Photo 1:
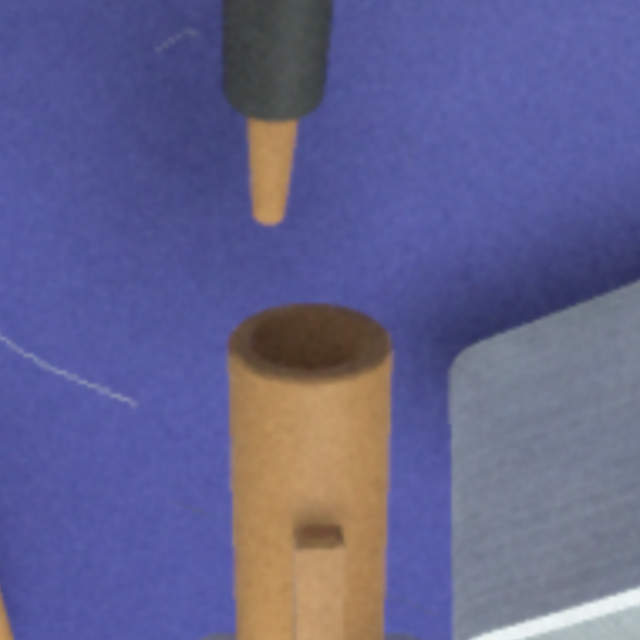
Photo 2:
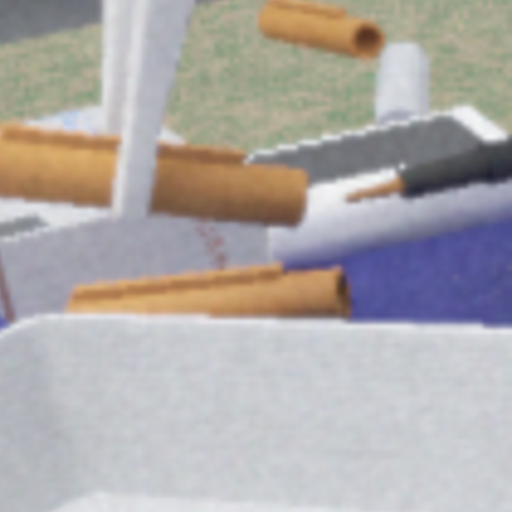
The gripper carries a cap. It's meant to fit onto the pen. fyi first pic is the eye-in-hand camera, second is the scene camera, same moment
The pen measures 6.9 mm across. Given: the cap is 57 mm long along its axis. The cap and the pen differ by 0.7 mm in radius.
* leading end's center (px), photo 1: x=309, y=339
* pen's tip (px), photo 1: x=268, y=212
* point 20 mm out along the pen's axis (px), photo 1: x=260, y=402
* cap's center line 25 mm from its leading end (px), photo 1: x=309, y=627
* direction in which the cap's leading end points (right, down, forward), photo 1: [0.00, -0.90, -0.43]
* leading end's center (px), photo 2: x=299, y=199
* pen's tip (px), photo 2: x=345, y=199
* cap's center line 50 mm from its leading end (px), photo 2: x=25, y=170
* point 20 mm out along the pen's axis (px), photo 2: x=240, y=224
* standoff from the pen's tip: 9.1 mm
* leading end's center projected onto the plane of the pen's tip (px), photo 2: x=346, y=187
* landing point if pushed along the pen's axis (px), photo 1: x=316, y=247

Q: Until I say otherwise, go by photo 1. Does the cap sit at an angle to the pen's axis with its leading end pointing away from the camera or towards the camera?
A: away

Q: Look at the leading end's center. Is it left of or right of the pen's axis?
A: right

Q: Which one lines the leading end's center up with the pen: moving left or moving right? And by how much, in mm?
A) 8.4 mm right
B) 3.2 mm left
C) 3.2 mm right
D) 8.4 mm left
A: B

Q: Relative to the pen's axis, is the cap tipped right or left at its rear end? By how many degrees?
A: right, 3°

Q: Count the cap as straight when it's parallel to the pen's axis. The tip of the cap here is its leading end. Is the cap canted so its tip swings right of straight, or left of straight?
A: Left

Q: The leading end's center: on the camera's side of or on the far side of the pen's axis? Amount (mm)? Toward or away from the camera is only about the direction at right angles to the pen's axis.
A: camera's side, 2.8 mm

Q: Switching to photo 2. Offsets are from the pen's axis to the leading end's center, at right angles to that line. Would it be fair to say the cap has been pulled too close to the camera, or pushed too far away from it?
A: pulled

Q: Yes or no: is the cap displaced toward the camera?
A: Yes

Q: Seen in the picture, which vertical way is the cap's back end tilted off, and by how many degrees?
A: Up, 19°
